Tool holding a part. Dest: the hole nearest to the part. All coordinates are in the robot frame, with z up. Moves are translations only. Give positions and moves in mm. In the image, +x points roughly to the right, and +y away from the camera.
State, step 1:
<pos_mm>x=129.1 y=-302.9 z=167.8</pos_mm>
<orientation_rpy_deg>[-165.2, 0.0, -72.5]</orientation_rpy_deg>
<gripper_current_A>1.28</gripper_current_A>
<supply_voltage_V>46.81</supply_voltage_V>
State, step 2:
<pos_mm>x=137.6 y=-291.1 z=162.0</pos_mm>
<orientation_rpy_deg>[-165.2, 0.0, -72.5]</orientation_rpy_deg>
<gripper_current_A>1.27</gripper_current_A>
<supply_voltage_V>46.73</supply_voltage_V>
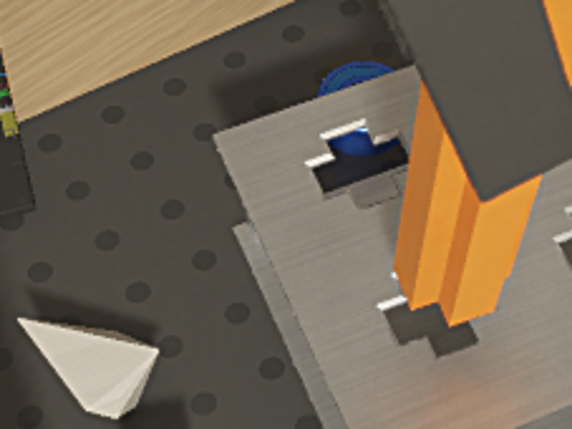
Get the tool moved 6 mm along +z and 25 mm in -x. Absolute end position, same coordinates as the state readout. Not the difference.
x=112.6 y=-291.1 z=168.0

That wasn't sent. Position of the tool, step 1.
x=129.1 y=-302.9 z=167.8

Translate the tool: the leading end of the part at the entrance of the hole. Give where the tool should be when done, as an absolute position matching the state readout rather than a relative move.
x=134.7 y=-287.5 z=142.4
